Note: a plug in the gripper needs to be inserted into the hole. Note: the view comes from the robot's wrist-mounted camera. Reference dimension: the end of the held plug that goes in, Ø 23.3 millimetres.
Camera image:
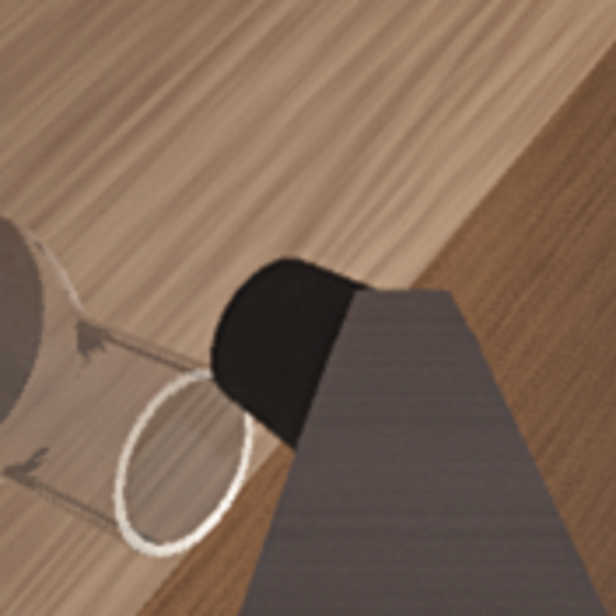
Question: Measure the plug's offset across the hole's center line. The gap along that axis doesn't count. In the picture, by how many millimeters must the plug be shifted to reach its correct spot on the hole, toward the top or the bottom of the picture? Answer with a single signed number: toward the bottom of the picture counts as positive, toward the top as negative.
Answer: +21 mm
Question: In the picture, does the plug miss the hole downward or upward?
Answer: It misses upward in the picture.
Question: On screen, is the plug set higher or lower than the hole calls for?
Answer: higher
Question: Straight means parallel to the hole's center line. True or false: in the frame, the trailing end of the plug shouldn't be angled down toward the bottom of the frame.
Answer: True
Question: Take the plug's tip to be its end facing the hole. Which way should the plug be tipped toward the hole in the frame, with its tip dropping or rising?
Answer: dropping
